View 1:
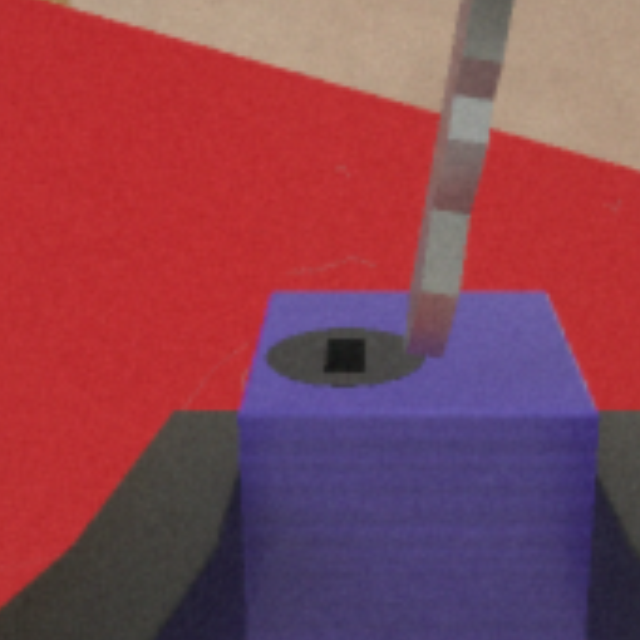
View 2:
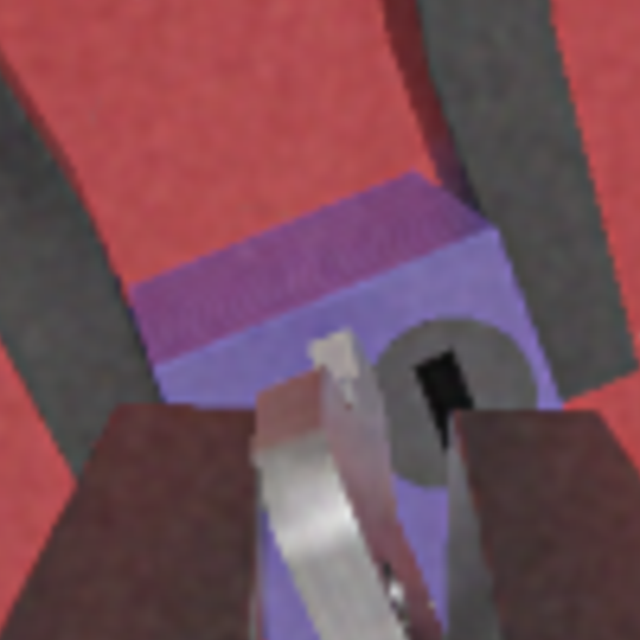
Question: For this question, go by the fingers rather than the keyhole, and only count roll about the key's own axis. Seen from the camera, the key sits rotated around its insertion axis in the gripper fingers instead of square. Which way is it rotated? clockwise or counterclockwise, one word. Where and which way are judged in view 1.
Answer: counterclockwise

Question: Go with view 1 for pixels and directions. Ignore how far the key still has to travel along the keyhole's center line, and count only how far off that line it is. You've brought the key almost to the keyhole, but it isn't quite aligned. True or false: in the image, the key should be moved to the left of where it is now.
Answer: True

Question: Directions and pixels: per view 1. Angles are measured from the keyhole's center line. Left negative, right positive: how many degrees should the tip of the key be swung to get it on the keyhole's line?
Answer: 9°

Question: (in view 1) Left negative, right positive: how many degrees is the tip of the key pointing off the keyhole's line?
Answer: -9°

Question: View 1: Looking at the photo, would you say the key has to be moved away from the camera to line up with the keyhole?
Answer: Yes

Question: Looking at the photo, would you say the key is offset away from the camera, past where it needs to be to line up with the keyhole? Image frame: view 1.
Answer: No

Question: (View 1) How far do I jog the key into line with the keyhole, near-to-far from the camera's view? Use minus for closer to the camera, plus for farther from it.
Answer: +7 mm
